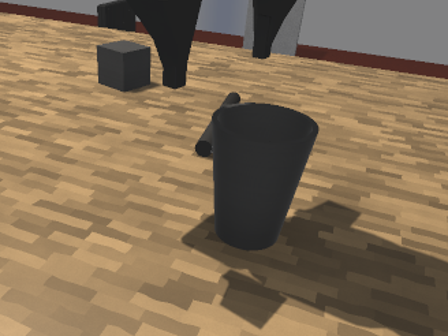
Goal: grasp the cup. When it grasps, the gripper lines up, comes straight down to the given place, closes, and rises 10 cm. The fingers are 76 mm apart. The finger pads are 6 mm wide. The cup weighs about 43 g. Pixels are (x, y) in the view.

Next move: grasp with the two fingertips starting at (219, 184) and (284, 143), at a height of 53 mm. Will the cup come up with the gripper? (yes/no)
yes
